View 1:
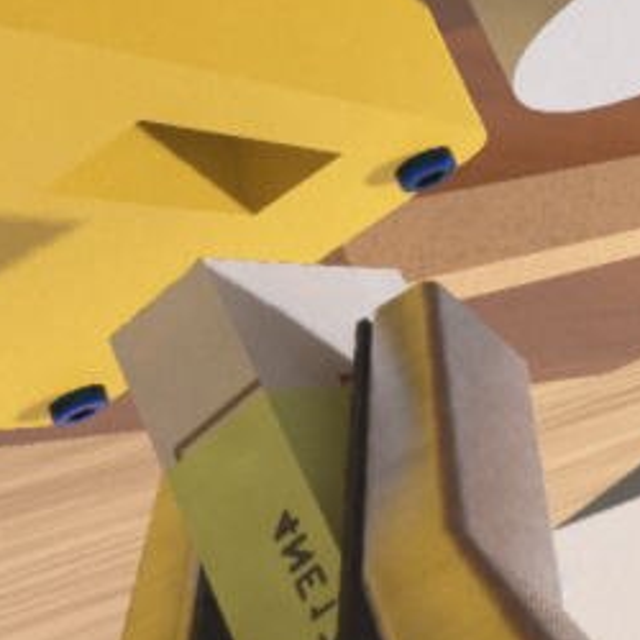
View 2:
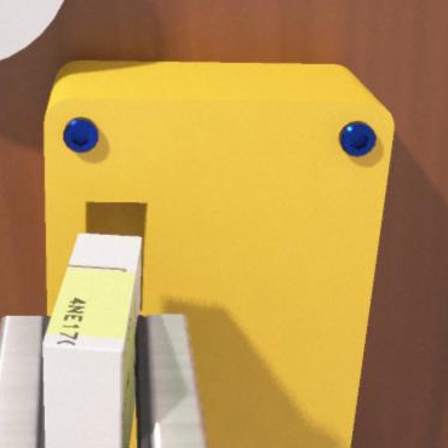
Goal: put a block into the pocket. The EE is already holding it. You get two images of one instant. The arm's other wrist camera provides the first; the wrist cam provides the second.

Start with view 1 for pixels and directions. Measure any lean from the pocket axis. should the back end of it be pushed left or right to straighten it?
left

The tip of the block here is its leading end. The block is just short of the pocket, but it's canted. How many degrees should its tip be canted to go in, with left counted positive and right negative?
-5°

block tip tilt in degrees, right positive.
-5

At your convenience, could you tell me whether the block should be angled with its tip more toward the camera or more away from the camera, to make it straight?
Toward

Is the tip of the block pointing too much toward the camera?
No

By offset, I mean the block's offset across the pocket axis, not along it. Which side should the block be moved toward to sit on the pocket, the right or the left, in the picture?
left

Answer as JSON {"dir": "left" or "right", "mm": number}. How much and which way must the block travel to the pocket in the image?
{"dir": "left", "mm": 0.9}
